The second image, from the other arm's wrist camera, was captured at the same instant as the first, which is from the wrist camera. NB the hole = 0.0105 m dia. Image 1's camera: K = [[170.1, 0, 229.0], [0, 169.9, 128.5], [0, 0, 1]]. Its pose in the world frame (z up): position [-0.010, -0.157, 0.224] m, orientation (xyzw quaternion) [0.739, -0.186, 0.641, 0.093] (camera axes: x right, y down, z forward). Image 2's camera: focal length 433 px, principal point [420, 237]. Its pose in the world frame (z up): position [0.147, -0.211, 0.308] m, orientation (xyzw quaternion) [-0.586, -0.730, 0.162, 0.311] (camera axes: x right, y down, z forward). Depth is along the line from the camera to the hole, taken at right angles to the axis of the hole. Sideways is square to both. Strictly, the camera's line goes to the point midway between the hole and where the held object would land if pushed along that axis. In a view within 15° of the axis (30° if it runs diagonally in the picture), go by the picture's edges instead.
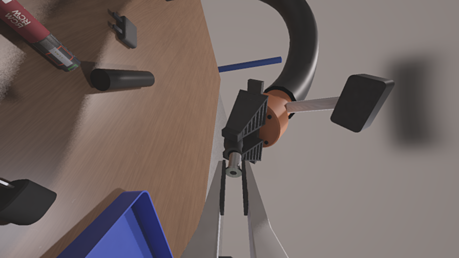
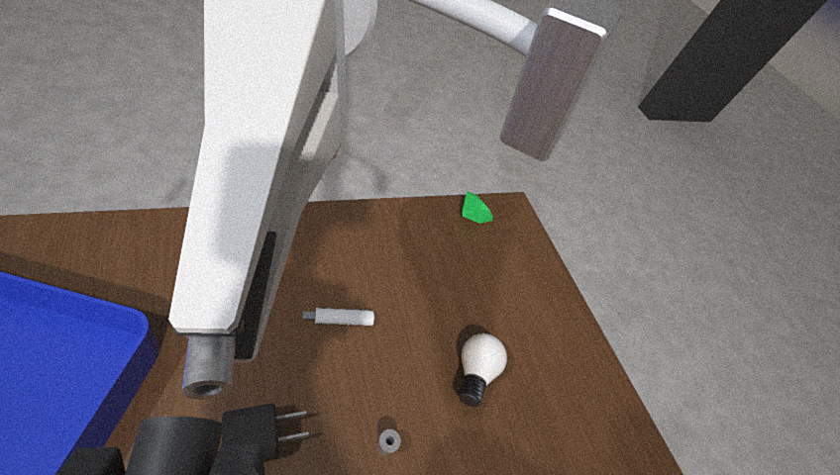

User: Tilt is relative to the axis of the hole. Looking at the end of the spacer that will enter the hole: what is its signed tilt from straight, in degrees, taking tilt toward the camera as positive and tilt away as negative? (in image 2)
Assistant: 9°
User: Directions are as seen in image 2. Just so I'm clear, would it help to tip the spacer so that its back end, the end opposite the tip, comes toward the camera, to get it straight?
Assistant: Yes
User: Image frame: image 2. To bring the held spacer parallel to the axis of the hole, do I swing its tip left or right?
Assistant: left
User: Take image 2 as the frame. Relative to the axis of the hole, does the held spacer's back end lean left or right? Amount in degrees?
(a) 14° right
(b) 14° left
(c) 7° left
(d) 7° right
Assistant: c
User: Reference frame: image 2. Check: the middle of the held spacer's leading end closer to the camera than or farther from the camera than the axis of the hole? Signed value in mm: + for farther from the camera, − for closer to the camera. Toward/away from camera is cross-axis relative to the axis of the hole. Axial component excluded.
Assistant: -3.1
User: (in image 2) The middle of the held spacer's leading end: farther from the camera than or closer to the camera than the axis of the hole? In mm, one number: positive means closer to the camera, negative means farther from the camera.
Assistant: +3.1
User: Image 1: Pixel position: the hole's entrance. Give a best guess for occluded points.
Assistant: [233, 154]
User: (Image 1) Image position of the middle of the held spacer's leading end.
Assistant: [235, 156]
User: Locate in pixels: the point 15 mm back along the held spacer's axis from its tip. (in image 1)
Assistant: [233, 170]
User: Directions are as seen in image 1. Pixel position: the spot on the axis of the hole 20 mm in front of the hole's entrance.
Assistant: [233, 170]
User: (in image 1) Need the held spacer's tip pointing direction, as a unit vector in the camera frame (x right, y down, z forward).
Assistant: [0.13, -0.67, 0.73]
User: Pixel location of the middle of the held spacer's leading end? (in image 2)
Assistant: [207, 390]
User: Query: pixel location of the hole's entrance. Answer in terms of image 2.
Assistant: [183, 424]
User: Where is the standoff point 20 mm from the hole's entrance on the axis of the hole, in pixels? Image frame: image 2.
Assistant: [205, 336]
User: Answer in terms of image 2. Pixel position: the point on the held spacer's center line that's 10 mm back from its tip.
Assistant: [211, 349]
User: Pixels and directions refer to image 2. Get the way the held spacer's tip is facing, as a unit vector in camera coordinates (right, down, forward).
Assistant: [0.21, 0.75, -0.62]
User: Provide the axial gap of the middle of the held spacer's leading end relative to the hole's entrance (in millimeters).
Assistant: 6.7 mm
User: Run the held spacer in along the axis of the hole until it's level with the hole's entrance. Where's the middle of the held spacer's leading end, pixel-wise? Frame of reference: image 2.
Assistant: [200, 422]
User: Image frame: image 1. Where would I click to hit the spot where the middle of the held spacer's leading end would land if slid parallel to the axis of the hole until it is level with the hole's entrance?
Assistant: [235, 151]
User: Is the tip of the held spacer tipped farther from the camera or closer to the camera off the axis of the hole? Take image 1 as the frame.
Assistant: closer
